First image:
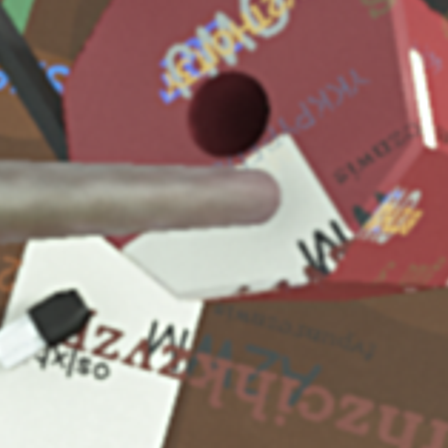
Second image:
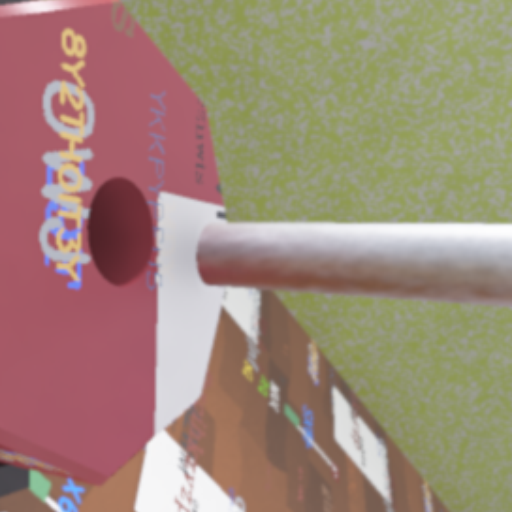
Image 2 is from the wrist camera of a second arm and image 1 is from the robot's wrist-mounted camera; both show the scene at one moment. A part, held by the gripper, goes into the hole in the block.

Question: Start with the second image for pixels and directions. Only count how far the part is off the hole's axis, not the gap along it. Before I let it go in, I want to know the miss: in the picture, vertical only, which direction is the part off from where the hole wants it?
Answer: Down
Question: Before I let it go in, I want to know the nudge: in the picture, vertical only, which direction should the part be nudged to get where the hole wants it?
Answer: Up
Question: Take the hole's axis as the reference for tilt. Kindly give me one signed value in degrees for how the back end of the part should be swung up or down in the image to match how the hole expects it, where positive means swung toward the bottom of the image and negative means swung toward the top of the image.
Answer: -4°
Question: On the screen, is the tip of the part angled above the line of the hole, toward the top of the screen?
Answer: Yes
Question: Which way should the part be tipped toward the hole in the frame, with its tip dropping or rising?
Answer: dropping
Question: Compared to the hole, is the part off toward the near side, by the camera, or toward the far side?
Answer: Toward the far side, 14 mm.
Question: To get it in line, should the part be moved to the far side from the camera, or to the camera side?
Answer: To the camera side, 14 mm.
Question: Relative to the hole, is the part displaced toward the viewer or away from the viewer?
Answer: Away from the viewer
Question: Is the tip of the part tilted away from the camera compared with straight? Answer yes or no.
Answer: no
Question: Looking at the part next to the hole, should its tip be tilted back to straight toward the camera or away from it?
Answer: Its tip should be tilted back away from the camera.
